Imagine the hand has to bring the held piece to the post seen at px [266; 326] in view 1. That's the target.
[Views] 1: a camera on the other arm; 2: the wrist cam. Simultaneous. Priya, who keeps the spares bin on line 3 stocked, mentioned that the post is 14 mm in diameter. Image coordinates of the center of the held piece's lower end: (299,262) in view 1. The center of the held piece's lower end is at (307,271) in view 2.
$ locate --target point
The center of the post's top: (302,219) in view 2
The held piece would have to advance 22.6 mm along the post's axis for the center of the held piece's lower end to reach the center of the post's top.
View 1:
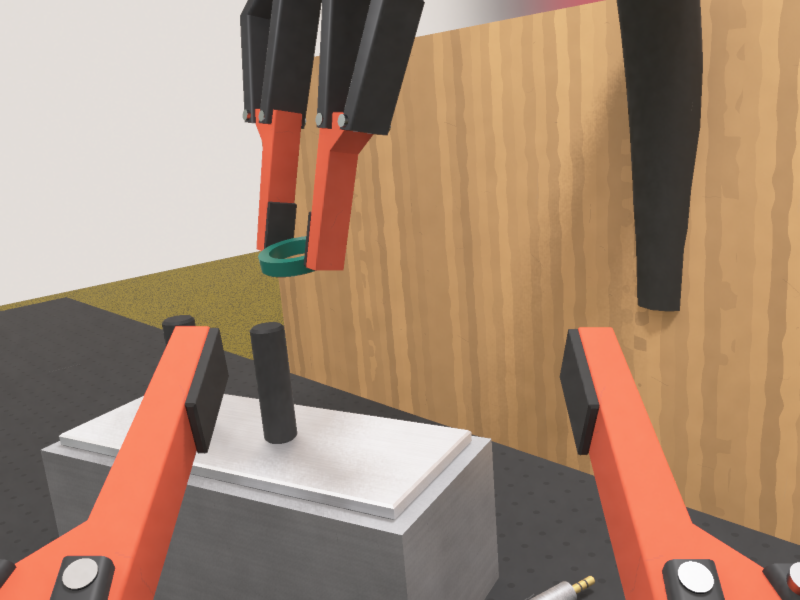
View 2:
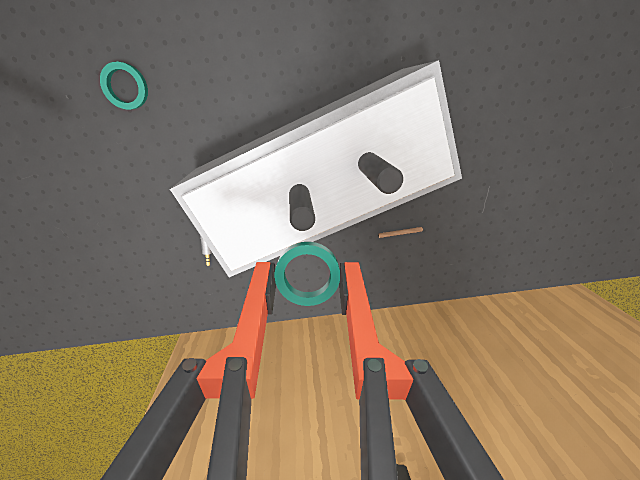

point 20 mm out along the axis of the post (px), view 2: (304,235)
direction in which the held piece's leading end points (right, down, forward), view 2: [0.01, -0.31, 0.95]
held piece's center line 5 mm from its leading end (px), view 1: (296,251)
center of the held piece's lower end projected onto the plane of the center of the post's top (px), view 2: (305,251)
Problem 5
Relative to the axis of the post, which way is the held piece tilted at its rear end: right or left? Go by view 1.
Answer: left
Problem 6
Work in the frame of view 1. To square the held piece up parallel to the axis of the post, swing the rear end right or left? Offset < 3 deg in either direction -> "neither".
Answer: right
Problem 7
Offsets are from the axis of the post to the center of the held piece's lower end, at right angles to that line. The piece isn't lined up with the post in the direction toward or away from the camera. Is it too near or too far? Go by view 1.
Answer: Too far
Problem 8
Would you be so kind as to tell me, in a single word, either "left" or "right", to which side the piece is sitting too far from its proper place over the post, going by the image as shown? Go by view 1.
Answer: right
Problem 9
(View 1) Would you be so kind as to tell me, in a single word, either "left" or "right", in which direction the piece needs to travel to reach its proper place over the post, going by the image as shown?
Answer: left
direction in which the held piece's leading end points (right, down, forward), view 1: [0.16, 0.91, 0.39]
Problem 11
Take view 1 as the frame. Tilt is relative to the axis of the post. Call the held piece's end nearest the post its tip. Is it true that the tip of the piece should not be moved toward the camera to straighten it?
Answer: No
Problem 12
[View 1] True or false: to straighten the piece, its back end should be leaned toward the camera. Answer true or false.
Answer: false
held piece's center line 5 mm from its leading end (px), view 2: (307,275)
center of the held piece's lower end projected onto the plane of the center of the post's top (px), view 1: (305,315)
